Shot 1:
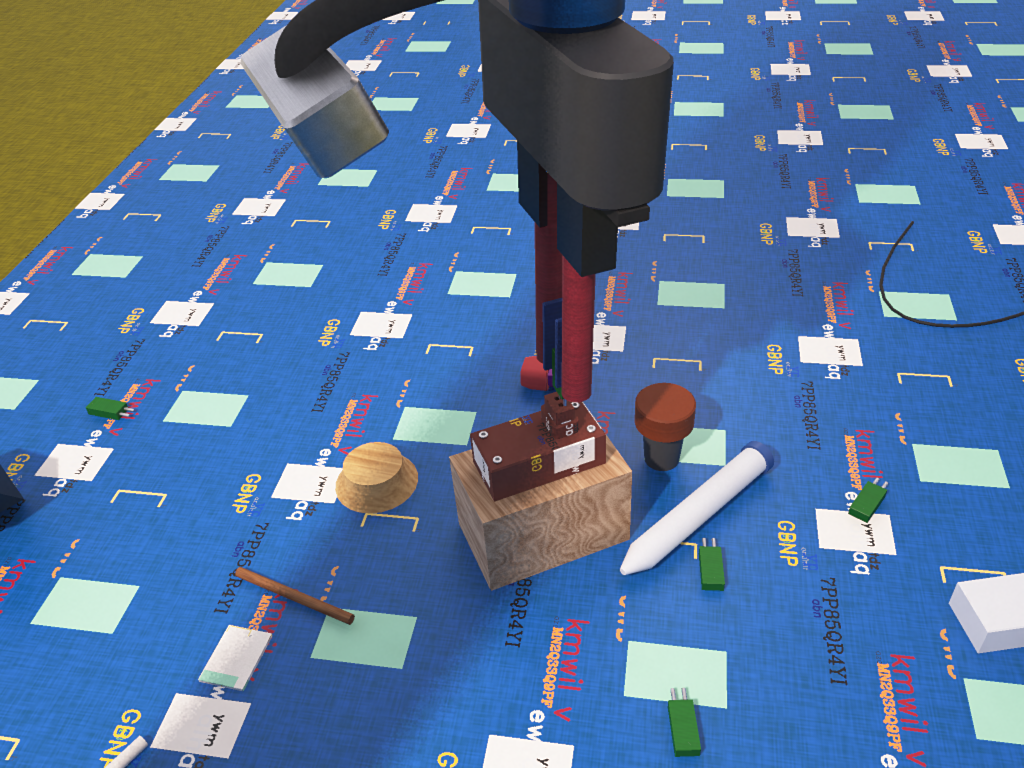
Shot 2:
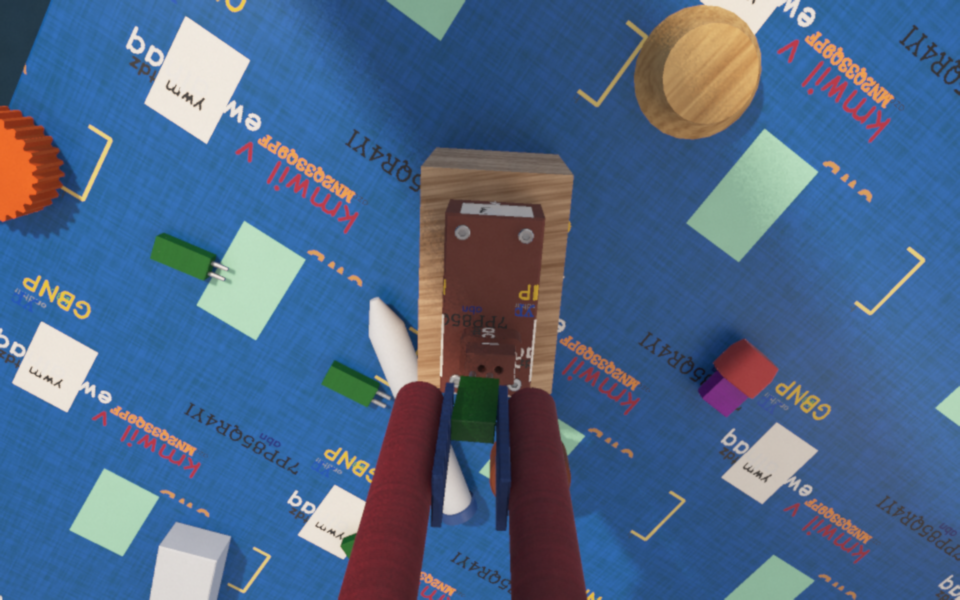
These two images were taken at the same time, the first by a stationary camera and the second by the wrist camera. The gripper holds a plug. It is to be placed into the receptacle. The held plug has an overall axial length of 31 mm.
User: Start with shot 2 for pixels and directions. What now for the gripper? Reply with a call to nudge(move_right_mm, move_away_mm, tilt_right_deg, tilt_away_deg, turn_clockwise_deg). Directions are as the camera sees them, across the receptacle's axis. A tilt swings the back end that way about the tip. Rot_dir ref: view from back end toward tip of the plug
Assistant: nudge(2.5, -0.9, 3, 0, 0)
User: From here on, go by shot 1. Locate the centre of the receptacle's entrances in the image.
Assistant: (559, 401)
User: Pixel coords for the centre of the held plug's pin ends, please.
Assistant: (562, 401)
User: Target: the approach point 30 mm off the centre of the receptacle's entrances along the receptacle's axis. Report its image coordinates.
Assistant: (557, 354)
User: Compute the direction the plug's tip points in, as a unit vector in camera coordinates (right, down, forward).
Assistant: [0.04, 0.73, 0.68]
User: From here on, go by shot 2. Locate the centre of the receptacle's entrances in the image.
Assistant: (489, 369)
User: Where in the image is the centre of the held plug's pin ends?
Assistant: (481, 374)
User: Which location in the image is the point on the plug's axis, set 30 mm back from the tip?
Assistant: (472, 429)
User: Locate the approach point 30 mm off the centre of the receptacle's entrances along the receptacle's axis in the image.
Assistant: (488, 423)
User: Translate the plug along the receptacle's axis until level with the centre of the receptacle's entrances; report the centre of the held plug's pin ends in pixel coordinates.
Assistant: (481, 372)
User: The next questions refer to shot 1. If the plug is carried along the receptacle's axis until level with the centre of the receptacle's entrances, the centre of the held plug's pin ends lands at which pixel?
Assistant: (563, 403)
